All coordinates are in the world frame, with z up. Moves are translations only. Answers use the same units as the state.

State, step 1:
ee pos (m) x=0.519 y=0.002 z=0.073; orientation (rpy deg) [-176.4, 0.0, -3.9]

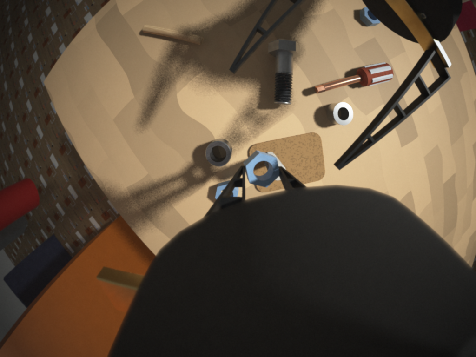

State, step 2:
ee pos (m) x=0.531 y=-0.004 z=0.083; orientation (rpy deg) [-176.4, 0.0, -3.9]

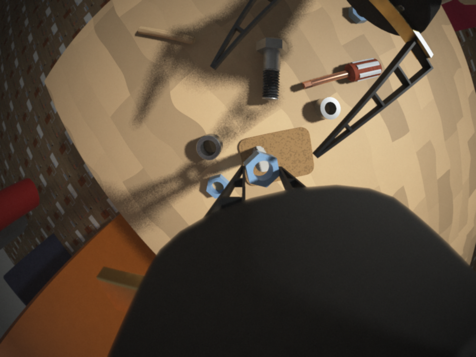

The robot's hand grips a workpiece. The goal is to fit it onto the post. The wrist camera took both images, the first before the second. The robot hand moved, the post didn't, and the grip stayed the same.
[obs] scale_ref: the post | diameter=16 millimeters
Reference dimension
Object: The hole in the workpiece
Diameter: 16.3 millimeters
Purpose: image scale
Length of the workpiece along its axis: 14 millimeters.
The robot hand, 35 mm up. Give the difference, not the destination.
x=0.000 y=0.000 z=0.035
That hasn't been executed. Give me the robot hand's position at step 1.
x=0.519 y=0.002 z=0.073
